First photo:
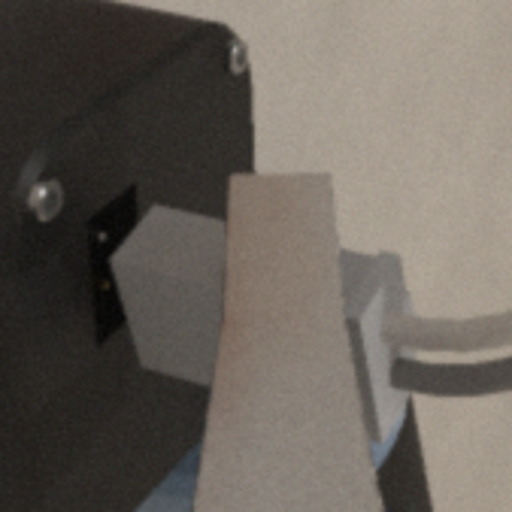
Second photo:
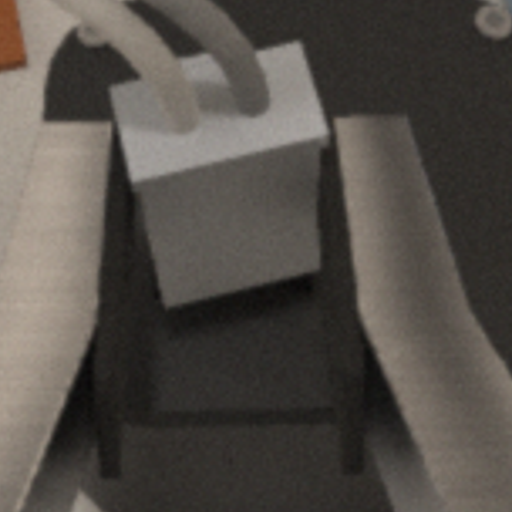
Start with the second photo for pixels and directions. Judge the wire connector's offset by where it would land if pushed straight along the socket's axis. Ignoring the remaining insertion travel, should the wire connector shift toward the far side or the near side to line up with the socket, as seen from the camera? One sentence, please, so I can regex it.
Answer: It should shift toward the far side.
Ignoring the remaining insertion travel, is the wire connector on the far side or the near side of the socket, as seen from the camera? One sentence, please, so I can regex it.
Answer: It is on the near side.
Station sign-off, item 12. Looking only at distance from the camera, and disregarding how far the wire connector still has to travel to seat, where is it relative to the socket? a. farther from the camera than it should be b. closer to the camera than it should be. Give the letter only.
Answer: b
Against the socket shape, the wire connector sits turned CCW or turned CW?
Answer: CCW
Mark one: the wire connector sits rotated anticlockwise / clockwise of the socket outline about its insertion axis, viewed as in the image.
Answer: anticlockwise
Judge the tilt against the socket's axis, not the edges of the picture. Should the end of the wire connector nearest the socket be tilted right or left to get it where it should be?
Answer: left
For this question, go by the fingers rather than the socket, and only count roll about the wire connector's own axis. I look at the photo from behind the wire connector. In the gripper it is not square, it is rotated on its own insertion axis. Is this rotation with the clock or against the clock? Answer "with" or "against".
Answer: against
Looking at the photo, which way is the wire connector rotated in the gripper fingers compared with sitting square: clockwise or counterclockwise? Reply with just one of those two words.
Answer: counterclockwise
